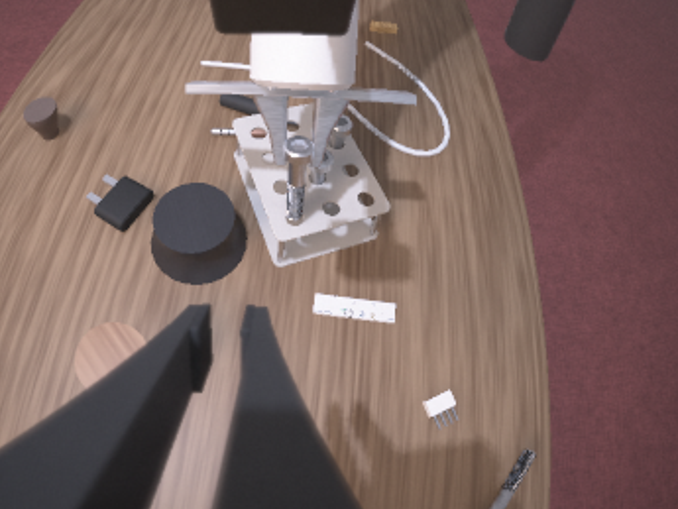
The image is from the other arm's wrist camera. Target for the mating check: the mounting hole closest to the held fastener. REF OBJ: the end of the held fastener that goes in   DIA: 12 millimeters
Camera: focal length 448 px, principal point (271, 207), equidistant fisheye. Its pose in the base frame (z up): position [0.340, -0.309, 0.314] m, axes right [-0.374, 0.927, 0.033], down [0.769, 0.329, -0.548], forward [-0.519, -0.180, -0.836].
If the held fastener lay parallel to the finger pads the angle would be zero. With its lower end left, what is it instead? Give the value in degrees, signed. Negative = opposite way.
0

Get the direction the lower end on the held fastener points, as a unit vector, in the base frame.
[0.08, 0.06, -1.00]

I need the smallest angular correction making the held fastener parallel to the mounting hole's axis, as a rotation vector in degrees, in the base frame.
[-3, 5, 0]

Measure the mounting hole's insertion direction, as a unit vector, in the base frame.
[0.00, 0.00, -1.00]

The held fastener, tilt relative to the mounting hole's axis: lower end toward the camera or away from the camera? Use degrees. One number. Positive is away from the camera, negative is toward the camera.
-5

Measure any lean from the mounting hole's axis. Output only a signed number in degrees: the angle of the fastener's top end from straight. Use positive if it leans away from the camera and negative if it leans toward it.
5

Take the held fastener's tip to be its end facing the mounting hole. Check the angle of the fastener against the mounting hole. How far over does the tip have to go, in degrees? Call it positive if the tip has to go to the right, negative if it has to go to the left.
-2°
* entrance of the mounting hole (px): (294, 218)
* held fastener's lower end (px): (293, 214)
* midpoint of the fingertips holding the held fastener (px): (297, 165)
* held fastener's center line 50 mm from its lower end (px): (297, 164)
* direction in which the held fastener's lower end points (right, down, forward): [-0.01, 0.62, 0.78]

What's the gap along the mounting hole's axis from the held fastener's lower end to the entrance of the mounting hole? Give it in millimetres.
Hard to tell at this size: roughly 2 to 35 mm. A closer look would settle it.
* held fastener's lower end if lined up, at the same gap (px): (295, 212)
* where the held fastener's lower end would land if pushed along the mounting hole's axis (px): (293, 220)
